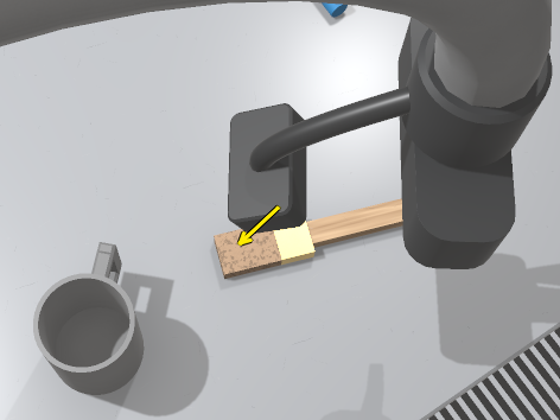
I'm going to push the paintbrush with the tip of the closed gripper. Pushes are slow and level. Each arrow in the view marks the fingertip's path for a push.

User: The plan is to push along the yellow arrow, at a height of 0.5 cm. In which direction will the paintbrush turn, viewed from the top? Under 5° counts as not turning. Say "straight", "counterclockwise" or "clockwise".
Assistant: counterclockwise
